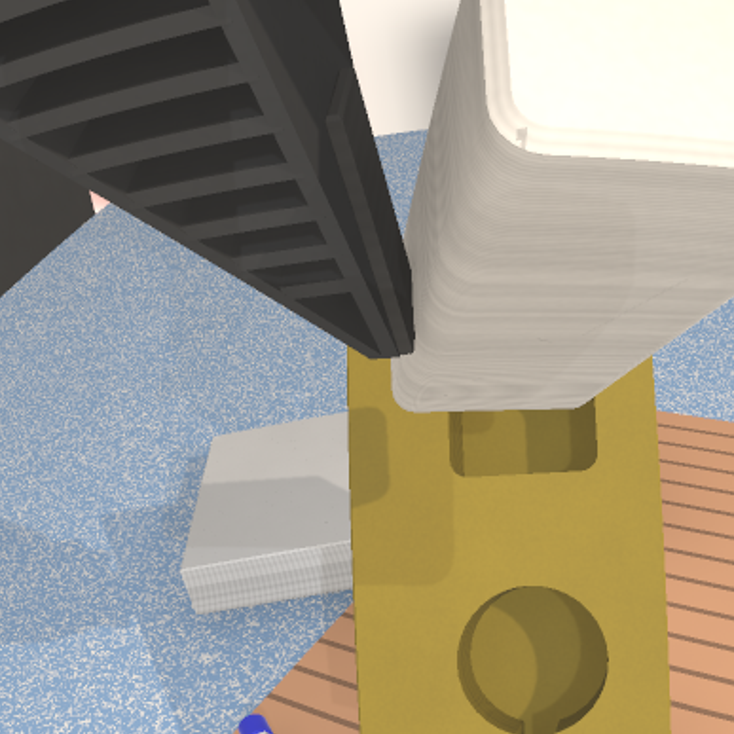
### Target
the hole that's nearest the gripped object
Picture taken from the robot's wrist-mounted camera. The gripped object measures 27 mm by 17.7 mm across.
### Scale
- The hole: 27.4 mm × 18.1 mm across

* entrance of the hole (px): (521, 425)
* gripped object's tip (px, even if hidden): (489, 348)
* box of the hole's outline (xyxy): [447, 373, 598, 478]
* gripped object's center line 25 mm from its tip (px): (528, 290)
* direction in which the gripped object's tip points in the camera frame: [-0.18, 0.06, 0.98]
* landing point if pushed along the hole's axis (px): (522, 411)
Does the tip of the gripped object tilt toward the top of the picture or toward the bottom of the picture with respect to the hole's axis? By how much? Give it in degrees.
1° down
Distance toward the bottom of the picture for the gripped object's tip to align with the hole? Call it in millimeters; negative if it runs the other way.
2.7
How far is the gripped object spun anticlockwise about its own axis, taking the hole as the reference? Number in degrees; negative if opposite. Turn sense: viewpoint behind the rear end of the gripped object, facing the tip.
1
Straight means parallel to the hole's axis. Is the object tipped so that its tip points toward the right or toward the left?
Its tip points toward the left.
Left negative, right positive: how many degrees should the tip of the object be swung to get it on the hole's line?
17°
